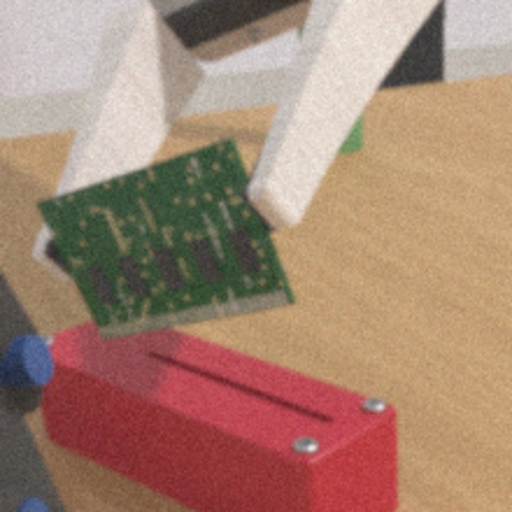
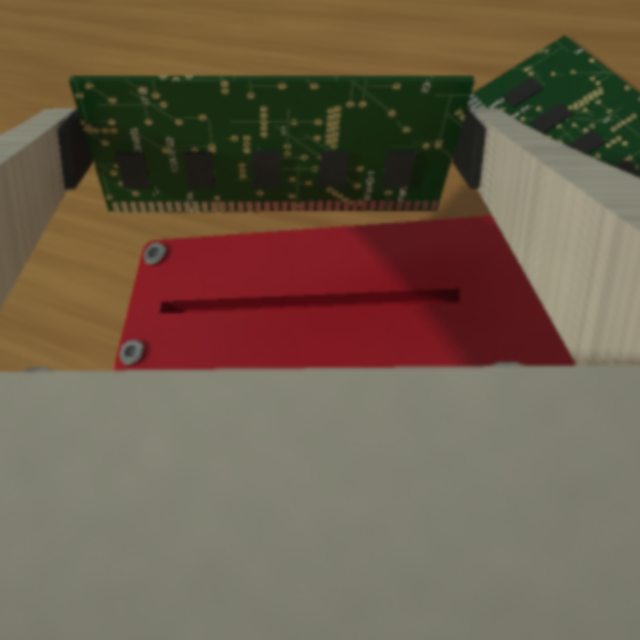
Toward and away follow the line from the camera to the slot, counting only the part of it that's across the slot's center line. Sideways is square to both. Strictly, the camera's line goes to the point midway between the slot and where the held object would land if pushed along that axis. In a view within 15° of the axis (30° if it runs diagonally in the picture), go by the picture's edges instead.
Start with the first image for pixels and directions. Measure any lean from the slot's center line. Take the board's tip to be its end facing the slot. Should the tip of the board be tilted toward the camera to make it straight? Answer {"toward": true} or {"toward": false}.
{"toward": false}

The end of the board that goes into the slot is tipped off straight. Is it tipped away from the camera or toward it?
toward

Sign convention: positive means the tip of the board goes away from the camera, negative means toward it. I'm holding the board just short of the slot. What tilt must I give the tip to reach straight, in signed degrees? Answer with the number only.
11

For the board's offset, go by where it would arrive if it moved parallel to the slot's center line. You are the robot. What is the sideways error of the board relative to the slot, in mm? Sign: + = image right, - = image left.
-9.1 mm

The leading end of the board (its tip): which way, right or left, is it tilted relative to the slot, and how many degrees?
Right, 16°

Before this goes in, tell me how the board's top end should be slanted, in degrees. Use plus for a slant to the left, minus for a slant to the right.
-16°

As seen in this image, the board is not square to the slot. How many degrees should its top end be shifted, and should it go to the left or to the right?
16 degrees, to the right

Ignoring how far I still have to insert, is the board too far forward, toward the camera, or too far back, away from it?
It's too far forward.

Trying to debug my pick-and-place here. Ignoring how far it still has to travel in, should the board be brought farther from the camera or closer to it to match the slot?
Farther
